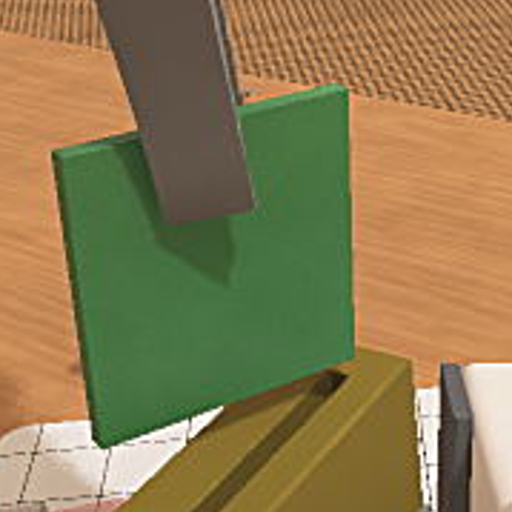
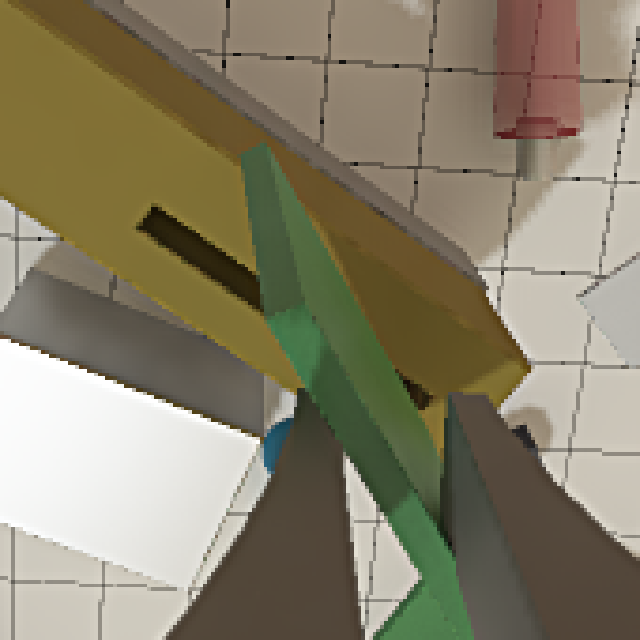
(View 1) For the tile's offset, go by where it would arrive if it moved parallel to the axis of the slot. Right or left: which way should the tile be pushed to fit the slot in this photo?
It should be pushed to the right.

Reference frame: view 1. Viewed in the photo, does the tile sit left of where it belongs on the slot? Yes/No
Yes

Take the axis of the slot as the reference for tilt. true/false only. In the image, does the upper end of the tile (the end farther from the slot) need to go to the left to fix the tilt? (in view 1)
true

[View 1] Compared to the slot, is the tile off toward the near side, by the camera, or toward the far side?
Toward the far side, 8.4 mm.

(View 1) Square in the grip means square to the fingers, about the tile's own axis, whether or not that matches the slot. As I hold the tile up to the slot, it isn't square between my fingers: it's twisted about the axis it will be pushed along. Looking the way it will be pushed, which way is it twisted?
Counterclockwise

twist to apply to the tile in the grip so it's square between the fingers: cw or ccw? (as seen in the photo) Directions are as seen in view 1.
cw

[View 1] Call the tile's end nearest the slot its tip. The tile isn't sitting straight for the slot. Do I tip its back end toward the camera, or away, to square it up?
Toward

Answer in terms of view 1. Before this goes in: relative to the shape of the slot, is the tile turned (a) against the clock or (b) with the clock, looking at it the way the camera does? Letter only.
b

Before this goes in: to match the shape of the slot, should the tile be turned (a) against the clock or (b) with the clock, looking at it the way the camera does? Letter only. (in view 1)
a

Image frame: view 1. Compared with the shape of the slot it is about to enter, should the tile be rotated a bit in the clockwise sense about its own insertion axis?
No
